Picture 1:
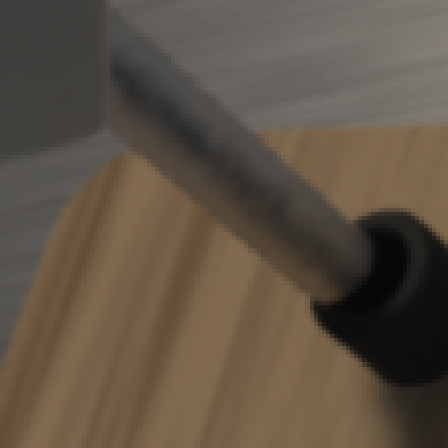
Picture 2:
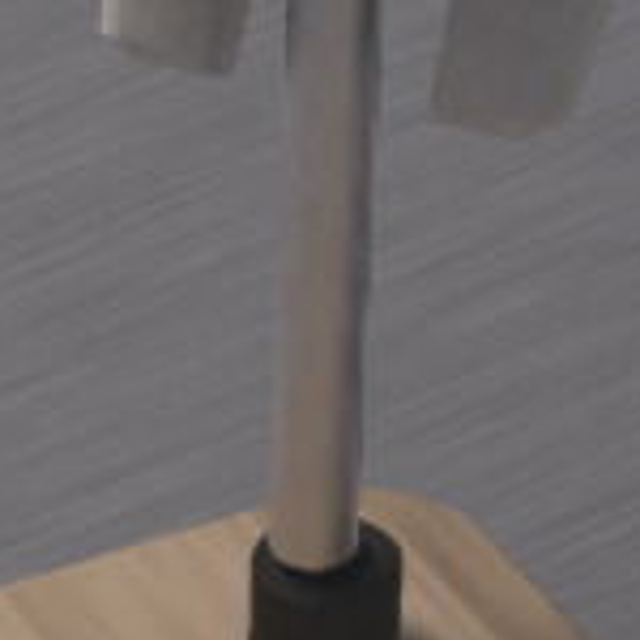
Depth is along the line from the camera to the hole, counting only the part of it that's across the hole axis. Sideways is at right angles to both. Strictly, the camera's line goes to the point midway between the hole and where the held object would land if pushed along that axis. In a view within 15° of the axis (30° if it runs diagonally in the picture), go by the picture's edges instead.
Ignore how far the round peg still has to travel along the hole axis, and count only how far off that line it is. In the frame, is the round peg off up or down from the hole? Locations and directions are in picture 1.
down

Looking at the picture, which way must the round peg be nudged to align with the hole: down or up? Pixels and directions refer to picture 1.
Up

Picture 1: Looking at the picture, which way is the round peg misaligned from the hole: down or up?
Down

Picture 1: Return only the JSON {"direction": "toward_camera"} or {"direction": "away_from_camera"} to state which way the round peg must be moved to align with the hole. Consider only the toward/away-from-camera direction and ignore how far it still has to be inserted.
{"direction": "toward_camera"}
